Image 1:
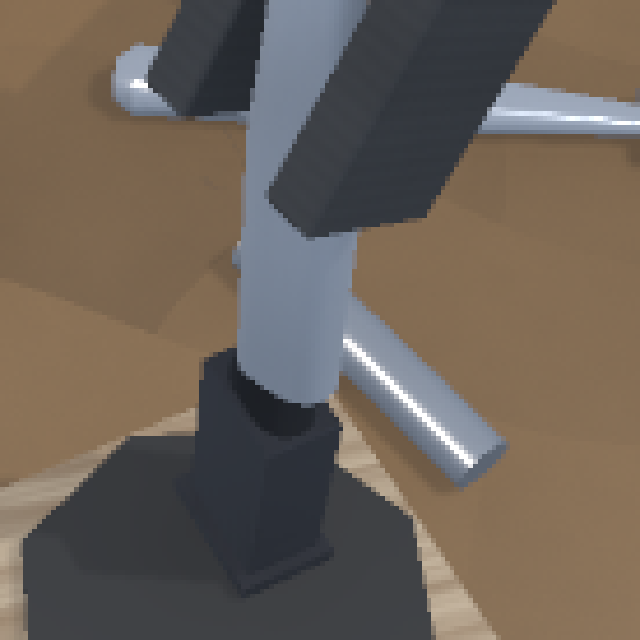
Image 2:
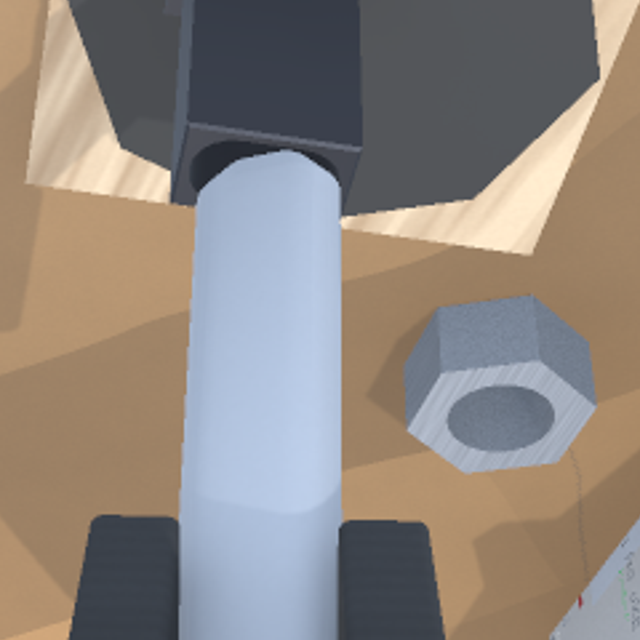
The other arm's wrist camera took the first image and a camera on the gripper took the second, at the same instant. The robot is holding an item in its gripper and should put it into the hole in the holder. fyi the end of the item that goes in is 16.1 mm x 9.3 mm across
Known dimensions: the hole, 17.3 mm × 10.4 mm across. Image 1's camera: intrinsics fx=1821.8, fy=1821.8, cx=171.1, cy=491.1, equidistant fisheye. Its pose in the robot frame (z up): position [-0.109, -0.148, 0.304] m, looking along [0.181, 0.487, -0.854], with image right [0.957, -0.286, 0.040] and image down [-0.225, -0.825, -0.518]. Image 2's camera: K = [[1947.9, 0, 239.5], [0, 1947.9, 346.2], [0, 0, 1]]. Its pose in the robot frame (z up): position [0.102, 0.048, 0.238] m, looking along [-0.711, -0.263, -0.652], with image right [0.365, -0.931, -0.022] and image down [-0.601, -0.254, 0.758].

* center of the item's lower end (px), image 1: [286, 382]
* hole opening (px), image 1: [272, 390]
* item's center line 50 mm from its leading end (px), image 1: [305, 166]
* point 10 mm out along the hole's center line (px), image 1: [278, 351]
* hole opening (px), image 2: [264, 178]
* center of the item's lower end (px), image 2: [269, 171]
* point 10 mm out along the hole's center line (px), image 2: [263, 242]
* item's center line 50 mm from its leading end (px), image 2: [259, 554]
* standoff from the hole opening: 0.001 m
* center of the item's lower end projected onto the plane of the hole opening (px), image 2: [269, 164]
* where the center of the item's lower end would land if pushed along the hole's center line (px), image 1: [285, 386]
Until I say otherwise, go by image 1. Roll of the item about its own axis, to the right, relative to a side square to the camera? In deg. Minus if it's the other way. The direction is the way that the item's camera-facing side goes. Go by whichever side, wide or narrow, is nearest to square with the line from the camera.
-28
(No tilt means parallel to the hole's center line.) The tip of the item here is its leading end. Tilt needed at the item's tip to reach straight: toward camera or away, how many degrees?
Toward, 2°
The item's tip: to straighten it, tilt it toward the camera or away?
Toward, by 2°.
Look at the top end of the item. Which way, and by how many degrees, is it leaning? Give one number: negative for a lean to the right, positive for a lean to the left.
+2°
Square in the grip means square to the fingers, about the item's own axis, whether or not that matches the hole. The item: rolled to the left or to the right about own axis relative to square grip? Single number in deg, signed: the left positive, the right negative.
-18
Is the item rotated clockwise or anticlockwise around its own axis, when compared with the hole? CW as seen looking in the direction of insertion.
anticlockwise
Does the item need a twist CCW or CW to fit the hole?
It needs a 28° twist CW.
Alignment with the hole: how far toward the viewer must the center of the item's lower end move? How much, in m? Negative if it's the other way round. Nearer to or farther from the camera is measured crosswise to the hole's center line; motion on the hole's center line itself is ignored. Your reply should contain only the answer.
0.001
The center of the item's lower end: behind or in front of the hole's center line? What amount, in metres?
behind, 0.001 m
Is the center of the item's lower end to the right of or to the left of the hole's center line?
right
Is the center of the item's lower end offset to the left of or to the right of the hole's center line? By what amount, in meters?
right, 0.002 m
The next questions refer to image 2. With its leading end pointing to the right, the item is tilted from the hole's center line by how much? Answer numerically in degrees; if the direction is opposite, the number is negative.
0
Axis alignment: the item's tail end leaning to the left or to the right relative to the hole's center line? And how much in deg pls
0°
